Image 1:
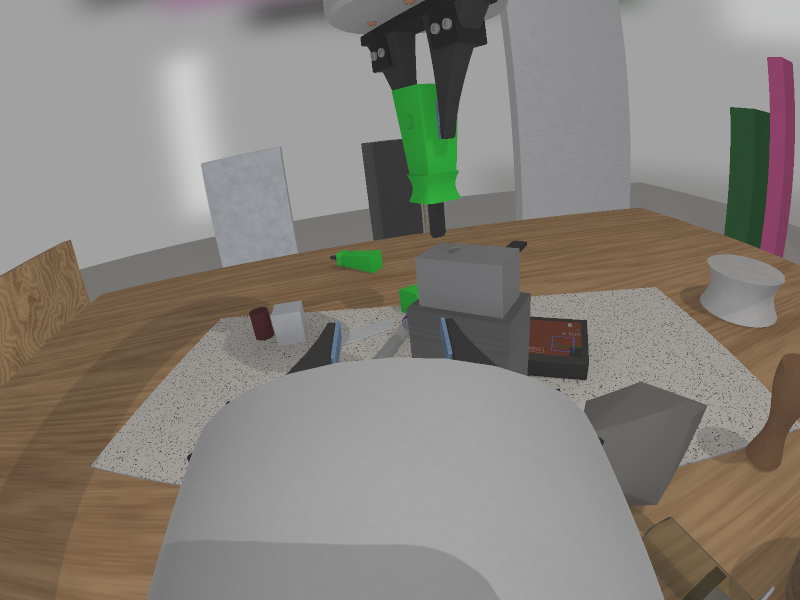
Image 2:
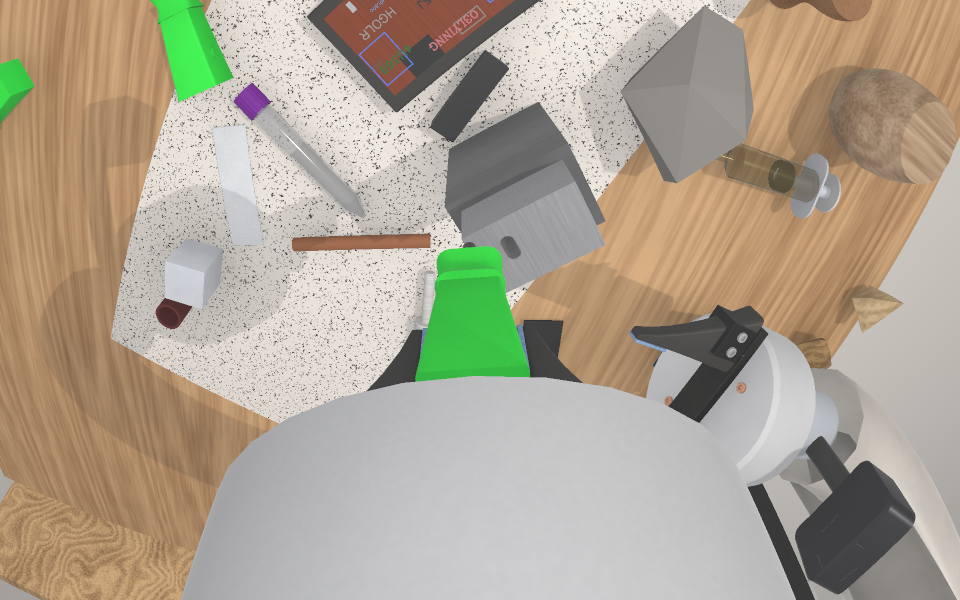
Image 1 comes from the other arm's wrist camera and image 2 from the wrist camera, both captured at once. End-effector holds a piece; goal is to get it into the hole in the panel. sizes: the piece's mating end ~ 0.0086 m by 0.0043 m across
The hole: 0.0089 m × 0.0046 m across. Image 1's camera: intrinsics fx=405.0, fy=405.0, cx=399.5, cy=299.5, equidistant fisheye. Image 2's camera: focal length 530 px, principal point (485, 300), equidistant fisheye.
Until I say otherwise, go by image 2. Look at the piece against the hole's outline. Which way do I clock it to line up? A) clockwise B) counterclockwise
B
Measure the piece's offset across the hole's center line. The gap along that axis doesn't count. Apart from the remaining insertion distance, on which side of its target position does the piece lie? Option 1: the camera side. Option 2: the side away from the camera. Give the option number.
1
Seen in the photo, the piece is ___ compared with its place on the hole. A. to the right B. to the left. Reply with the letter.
B
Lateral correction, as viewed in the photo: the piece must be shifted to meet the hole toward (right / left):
Right
